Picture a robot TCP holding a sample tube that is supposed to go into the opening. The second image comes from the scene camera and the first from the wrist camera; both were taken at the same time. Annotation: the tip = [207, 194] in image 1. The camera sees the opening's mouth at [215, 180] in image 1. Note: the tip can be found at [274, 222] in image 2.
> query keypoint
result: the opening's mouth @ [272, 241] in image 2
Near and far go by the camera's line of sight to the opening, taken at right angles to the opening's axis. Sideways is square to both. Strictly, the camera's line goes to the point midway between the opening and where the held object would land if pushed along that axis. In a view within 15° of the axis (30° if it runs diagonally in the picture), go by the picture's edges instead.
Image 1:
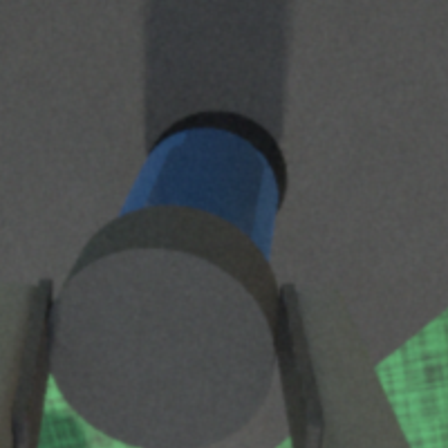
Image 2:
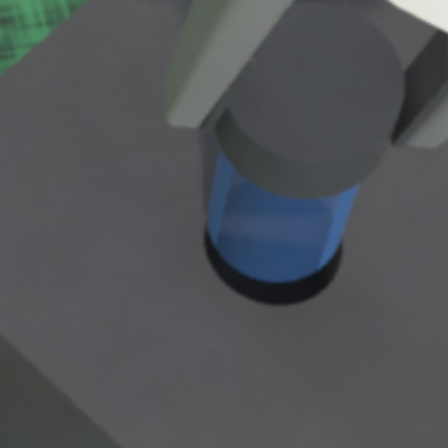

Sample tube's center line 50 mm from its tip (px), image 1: [163, 337]
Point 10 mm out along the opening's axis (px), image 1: [215, 199]
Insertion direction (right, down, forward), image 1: [0.06, -0.39, 0.92]
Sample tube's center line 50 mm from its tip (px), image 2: [309, 93]
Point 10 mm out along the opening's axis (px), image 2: [285, 217]
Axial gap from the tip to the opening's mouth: 7.4 mm
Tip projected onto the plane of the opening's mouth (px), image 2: [265, 240]
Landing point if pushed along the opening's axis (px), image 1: [207, 179]
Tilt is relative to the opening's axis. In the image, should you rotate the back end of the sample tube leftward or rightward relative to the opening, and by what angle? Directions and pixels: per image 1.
Rightward, 6°
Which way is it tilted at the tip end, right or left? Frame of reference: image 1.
right
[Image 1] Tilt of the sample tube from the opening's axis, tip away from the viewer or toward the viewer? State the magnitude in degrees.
Toward, 2 degrees
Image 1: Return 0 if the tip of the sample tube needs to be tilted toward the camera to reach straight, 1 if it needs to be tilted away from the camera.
1
